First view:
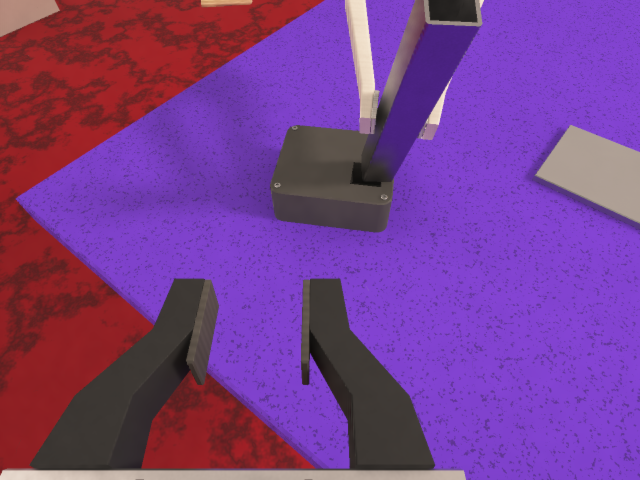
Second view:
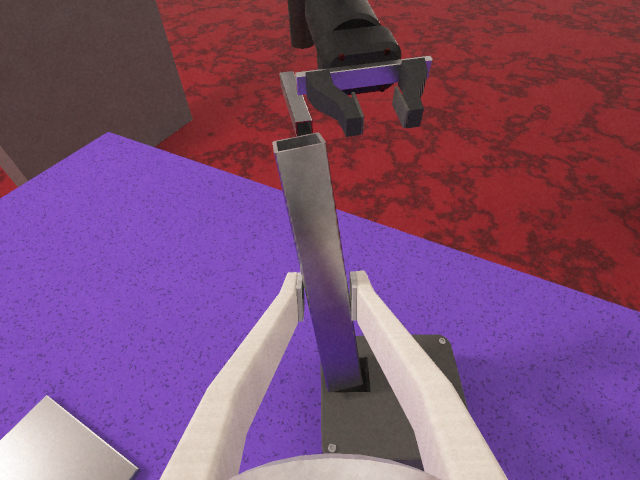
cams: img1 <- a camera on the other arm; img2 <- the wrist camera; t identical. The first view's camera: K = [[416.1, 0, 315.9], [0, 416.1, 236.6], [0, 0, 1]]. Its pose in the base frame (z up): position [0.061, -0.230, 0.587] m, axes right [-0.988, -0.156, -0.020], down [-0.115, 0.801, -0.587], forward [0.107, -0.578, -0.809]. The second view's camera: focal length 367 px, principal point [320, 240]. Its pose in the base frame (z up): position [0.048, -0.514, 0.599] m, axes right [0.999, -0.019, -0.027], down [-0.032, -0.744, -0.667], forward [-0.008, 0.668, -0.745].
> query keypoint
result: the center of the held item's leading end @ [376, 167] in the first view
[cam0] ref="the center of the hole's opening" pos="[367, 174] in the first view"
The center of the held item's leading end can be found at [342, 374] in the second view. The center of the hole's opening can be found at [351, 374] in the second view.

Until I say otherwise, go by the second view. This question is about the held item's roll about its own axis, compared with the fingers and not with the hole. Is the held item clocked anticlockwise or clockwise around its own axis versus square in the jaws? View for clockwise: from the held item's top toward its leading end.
anticlockwise
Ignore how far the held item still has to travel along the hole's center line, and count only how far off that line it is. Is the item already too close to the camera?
Yes
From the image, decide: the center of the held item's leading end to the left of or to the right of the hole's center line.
left
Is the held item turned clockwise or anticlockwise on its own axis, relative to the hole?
anticlockwise
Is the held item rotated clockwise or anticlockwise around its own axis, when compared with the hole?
anticlockwise
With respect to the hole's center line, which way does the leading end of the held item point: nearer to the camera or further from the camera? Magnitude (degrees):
nearer, 18°
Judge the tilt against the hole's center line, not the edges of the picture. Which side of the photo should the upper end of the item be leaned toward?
The right.
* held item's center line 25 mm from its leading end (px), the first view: [384, 149]
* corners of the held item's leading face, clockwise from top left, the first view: [361, 153], [390, 154], [392, 182], [362, 181]
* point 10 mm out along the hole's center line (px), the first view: [368, 163]
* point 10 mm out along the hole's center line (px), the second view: [352, 367]
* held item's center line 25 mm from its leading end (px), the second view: [336, 342]
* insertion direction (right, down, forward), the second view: [0.03, 0.67, 0.74]
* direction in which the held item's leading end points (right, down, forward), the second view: [0.16, 0.86, 0.48]
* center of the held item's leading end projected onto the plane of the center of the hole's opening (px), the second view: [341, 377]
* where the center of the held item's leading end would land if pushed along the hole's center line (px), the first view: [375, 173]
